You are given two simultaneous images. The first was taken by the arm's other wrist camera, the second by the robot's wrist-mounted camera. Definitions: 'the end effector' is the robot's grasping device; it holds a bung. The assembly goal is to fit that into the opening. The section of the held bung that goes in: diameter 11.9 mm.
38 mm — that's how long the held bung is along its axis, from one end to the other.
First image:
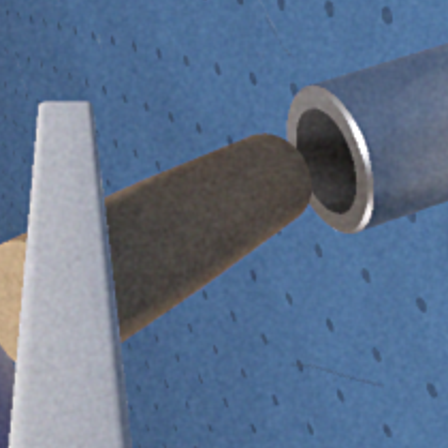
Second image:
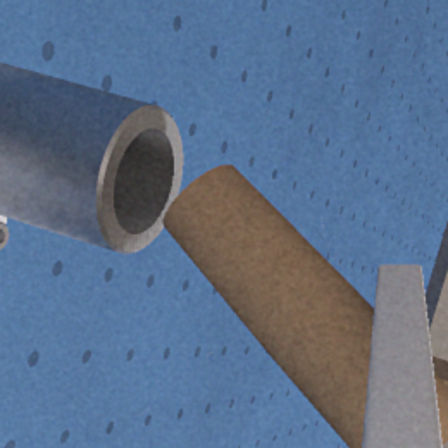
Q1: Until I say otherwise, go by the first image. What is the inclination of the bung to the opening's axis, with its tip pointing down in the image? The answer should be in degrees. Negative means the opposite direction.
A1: -7
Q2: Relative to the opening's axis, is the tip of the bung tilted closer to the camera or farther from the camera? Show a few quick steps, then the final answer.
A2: If it were straight, the bung would be seen about 66° from end-on
It's seen about 36° from end-on
Its back end leans 66 - 36 = 30° closer to the camera, so its tip points farther from the camera
=> Farther
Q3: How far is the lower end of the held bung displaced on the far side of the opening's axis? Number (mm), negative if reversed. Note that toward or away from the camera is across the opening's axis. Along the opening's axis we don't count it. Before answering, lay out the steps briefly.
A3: The first image: tip at (269, 179), opening at (325, 161)
The second image: tip at (200, 197), opening at (145, 182)
Let g be the gap along the axis, d the offset away from the first image's camera, and s the offset downward in the first image
s ≈ 0.0 mm
In the first image it looks 6.2 mm out along the axis: 0.89 g + 0.46 d = 6.2
In the second image it looks -0.1 mm across the axis (down is positive): -0.95 d + 0.32 s = -0.1
Solving: g = 6.9 mm, d = 0.1 mm
=> 0.1
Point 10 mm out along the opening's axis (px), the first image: (244, 187)
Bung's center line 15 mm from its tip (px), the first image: (189, 223)
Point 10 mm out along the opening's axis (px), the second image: (225, 205)
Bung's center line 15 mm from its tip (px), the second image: (289, 297)
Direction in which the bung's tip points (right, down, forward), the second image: [-0.67, -0.74, 0.06]
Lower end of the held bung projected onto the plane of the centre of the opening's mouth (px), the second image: (145, 181)
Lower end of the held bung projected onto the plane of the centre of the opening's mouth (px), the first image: (324, 161)
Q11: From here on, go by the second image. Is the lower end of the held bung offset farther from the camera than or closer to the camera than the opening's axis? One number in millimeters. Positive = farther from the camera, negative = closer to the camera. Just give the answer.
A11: 0.0
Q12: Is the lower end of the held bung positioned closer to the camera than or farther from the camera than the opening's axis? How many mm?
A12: 0.0 mm
